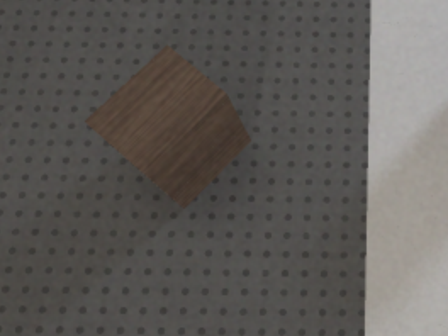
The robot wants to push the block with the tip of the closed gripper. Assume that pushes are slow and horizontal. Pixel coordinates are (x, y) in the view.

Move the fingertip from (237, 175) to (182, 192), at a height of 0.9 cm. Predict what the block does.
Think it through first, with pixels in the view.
In the view, it goes mostly left.
The center of mass is at (176, 132). Projected to the push's height, it's at (187, 145).
The push's line passes below the center of mass.
Pushing left, below the center of mass, turns it clockwise.
Answer: It slides, and turns clockwise by about 10° (seen from above).
